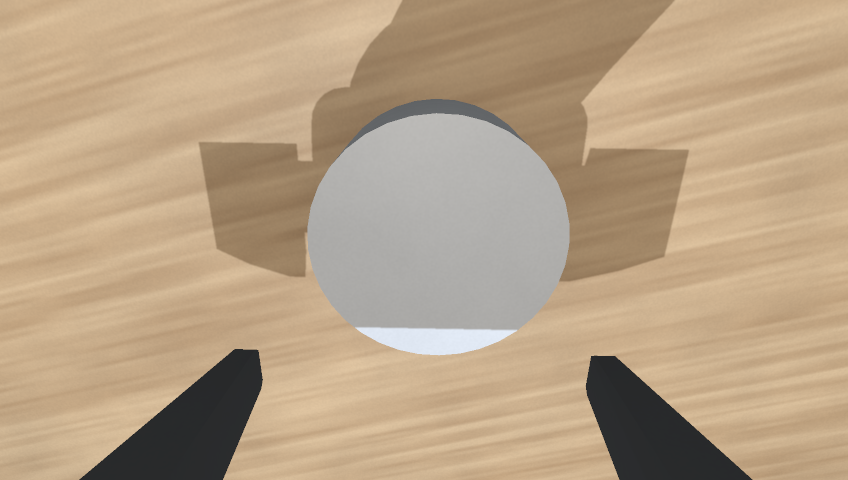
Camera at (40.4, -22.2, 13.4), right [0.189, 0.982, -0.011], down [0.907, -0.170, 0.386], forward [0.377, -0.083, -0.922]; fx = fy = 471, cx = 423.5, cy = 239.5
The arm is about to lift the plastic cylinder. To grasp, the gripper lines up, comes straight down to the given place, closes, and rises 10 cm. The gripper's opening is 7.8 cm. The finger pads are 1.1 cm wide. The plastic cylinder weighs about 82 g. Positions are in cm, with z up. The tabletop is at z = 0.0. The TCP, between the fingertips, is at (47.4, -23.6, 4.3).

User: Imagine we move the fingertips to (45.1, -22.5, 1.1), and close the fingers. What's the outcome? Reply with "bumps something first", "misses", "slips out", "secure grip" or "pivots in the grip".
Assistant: secure grip

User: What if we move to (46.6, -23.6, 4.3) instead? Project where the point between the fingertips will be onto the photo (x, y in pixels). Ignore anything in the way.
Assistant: (417, 338)
